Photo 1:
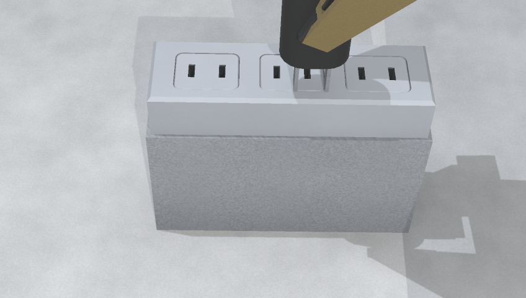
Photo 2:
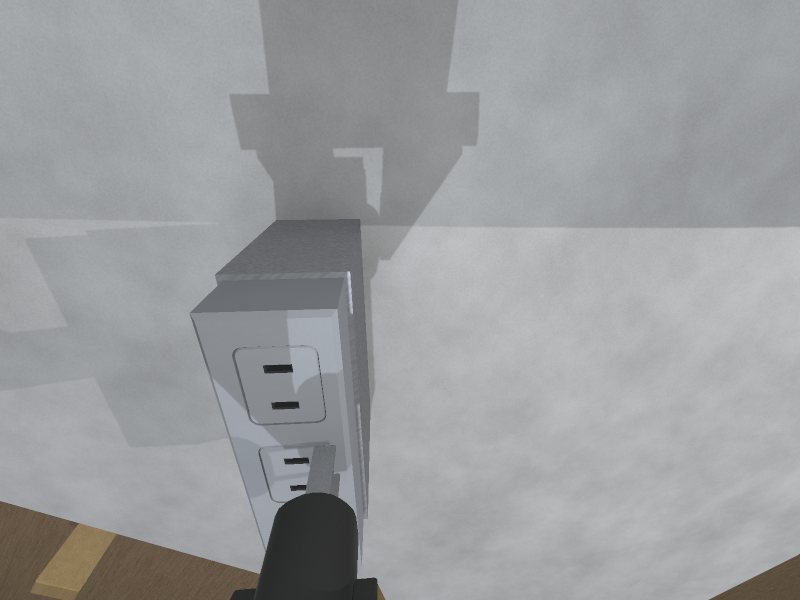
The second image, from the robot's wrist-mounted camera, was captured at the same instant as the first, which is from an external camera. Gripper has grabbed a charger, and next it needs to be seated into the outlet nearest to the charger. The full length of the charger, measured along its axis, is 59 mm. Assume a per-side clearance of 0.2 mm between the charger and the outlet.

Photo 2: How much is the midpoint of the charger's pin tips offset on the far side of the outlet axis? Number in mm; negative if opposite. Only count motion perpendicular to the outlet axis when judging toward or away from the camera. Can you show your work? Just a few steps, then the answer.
Photo 2: tip at (327, 461), outlet at (299, 474)
Photo 1: tip at (310, 87), outlet at (292, 72)
Let g be the gap along the axis, d the offset away from photo 2's camera, and s the offset to the right in photo 2
s ≈ 7.8 mm
In photo 2 it looks -4.6 mm out along the axis: 0.81 g + 0.59 d - 0.02 s = -4.6
In photo 1 it looks 8.0 mm across the axis (right is positive): -0.99 d - 0.16 s = 8.0
Solving: g = 1.3 mm, d = -9.3 mm
Answer: -9.3

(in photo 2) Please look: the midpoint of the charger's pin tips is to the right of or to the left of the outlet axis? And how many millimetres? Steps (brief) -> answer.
Tip at (327, 461), outlet at (299, 474)
Gap along the axis ≈ 1.4 mm
Pushed straight in, it lands at (328, 457)
Its miss has a component of 25.1 px to the right
Scale that way ≈ 3.24 px/mm
Offset = 25.1 / 3.24 = 7.7 mm
Answer: right, 7.7 mm

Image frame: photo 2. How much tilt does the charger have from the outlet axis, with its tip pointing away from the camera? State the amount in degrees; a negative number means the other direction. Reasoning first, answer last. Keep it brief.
Tip at (327, 461)
30 mm back along its center line: (311, 575)
If it were straight, that would be at (310, 575)
The difference has a component of 0.4 px nearer to the camera
At about 2.41 px/mm, that's 0.4 / 2.41 = 0.2 mm
Its back end leans asin(0.2 / 30) = 0° that way
Answer: 0

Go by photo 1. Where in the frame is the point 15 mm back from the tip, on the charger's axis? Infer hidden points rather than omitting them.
(313, 60)

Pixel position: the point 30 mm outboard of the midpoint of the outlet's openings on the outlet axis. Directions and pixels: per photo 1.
(295, 17)

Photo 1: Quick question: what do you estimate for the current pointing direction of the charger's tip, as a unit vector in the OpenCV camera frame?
[-0.03, 0.64, 0.77]

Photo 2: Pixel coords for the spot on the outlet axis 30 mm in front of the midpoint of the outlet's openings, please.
(273, 588)

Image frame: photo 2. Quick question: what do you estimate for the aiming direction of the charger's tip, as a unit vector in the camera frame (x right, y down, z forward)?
[-0.07, -0.44, 0.89]

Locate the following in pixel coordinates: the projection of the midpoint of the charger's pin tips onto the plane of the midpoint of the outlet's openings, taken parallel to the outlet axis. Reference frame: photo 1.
(310, 89)
